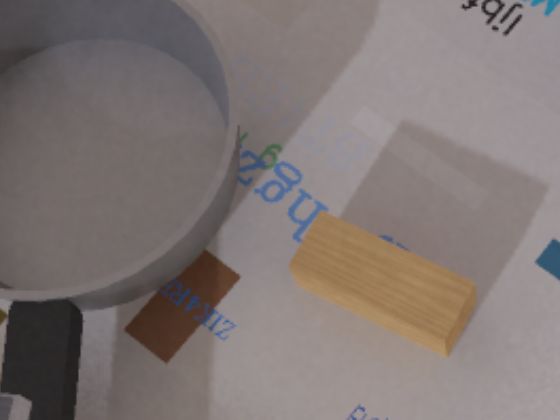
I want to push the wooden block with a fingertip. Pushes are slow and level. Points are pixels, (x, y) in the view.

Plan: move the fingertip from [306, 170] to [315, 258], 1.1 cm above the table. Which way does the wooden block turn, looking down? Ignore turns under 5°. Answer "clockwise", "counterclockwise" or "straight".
counterclockwise

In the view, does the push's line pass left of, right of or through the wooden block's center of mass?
Left of it

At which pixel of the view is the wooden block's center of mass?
[384, 284]

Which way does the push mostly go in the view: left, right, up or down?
down
